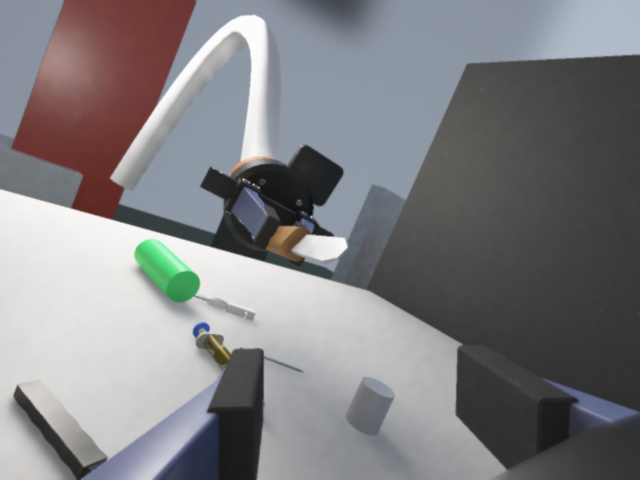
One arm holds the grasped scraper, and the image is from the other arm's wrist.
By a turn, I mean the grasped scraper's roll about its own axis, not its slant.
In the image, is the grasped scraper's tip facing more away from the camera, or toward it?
toward
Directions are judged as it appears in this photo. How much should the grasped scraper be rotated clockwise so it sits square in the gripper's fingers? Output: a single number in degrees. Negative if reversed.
-19
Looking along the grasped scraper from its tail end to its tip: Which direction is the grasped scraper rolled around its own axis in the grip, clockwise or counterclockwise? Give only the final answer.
counterclockwise
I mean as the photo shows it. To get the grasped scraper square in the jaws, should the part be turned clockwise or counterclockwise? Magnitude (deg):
counterclockwise, 19°
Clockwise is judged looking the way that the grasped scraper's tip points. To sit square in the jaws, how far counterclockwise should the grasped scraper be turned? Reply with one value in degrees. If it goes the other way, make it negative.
-19
